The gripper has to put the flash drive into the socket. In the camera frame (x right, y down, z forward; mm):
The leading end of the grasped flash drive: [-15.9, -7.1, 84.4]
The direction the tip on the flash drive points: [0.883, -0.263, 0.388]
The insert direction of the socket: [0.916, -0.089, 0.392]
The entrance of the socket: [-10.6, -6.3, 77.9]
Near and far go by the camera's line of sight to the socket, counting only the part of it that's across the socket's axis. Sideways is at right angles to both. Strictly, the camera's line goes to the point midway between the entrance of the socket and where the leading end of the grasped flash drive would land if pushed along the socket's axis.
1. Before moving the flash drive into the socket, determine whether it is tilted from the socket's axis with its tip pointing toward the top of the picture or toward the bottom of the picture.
up

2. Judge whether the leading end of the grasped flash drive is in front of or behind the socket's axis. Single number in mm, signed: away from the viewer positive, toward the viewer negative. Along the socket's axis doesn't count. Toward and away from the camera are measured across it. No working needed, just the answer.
8.2

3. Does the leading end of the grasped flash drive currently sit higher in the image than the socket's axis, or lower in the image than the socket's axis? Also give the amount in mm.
0.5 mm higher

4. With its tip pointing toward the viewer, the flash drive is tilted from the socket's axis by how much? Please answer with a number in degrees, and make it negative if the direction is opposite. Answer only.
-1
